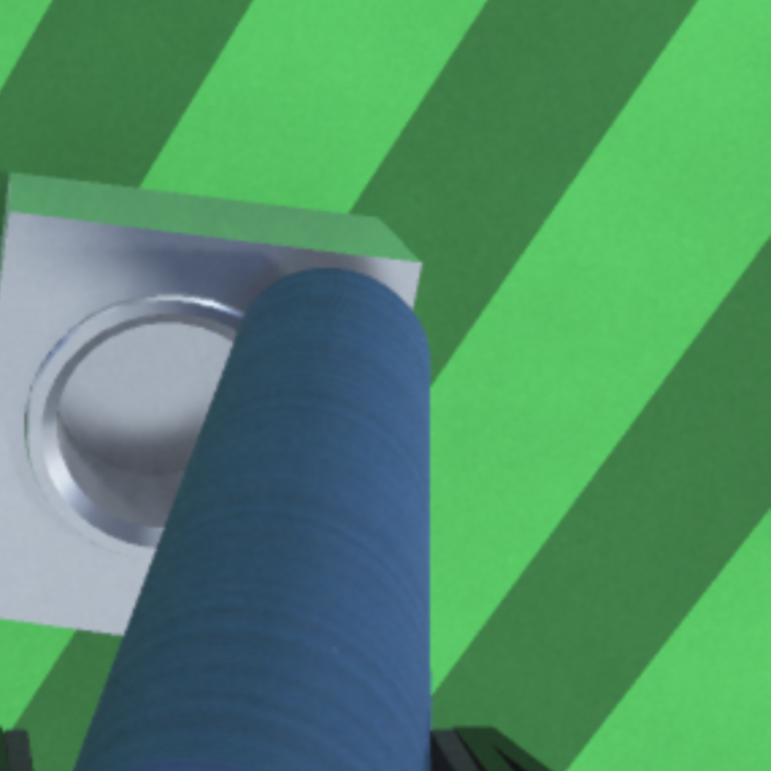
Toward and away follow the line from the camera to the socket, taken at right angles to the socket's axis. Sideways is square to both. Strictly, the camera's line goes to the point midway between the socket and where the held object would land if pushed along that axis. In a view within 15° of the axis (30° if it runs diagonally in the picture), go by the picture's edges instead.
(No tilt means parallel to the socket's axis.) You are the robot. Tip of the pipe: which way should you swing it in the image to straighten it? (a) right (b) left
b

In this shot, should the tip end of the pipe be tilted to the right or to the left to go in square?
It should be tilted to the left.

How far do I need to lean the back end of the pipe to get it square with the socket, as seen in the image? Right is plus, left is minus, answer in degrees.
15°

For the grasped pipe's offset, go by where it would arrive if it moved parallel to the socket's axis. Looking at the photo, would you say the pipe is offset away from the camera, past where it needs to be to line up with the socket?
No

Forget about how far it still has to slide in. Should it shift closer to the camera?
No

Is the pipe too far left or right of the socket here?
right
